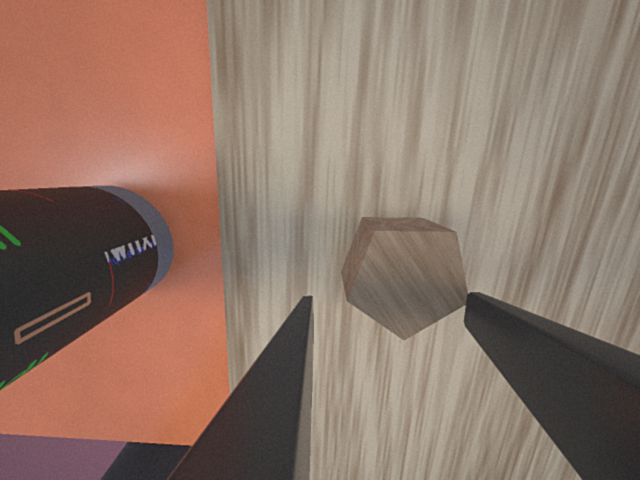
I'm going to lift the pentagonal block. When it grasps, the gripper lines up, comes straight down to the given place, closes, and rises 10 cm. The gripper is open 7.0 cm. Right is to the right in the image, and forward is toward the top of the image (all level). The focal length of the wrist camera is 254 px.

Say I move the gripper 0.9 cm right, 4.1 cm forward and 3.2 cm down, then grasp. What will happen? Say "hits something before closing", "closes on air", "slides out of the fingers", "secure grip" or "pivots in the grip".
secure grip

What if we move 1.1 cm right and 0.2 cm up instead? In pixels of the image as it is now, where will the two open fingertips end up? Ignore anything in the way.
(337, 313) and (491, 310)

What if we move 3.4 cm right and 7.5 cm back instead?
(378, 437) and (509, 434)

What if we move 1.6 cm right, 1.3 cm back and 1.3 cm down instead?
(343, 321) and (477, 318)
